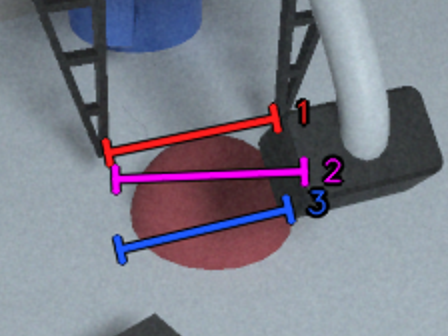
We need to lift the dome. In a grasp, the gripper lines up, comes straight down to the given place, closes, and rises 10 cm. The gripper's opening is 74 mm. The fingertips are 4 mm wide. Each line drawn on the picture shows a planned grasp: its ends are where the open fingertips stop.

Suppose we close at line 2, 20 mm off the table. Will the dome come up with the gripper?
No.
